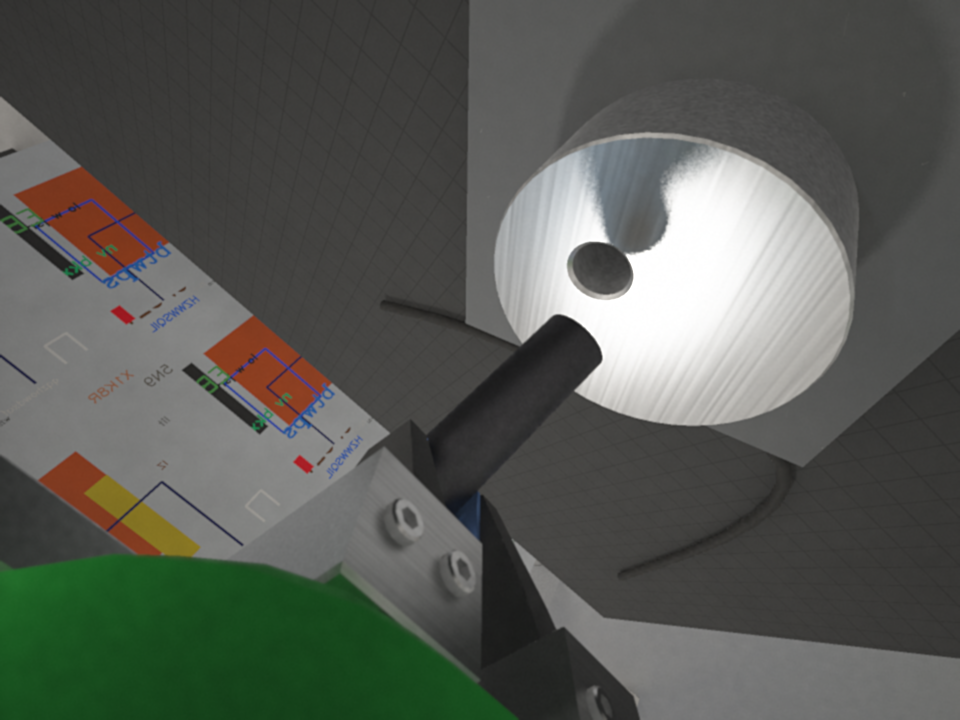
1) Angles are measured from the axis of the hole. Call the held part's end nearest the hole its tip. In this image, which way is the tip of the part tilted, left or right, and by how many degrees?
Right, 12 degrees
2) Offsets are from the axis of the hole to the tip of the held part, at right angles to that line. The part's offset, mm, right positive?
3.9 mm
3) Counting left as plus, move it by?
3.9 mm
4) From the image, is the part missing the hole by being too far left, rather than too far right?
No
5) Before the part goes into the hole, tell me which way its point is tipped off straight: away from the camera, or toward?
Toward
